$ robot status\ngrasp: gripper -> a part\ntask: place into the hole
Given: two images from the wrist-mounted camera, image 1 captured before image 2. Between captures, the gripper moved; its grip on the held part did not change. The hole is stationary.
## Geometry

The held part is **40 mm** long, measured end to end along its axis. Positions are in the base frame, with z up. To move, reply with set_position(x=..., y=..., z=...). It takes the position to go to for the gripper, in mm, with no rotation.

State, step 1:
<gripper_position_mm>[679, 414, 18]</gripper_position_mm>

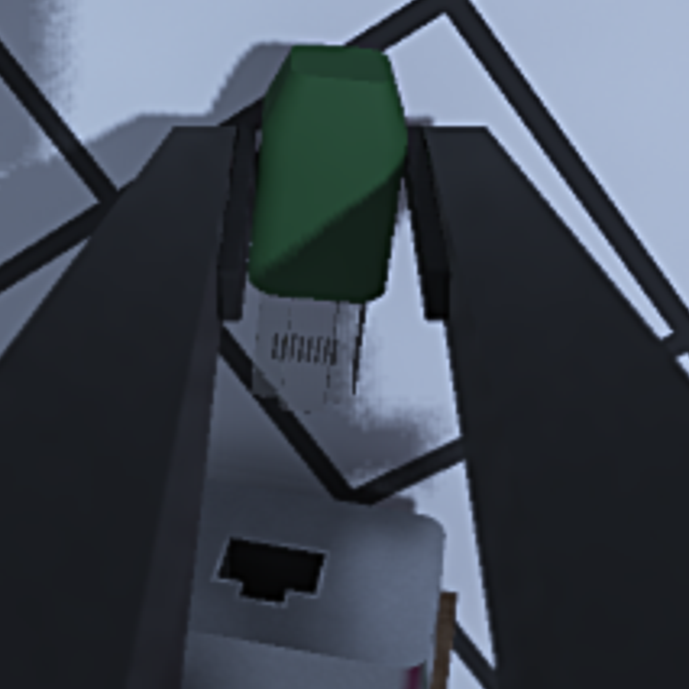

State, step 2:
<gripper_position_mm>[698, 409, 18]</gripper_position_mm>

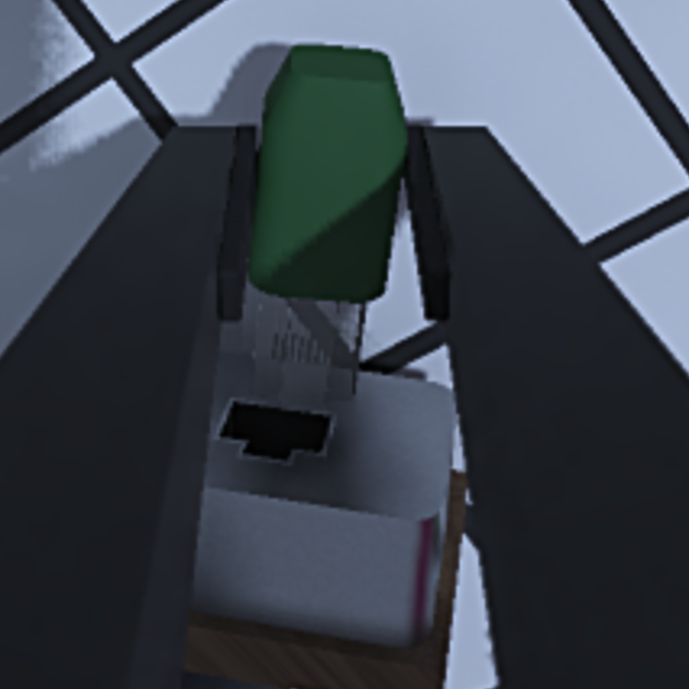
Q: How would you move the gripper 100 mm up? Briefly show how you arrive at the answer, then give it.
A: Now at [698, 409, 18]
Move by [0, 0, 100]
x: 698 + 0 = 698
y: 409 + 0 = 409
z: 18 + 100 = 118
Final answer: set_position(x=698, y=409, z=118)

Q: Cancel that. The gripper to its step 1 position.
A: set_position(x=679, y=414, z=18)
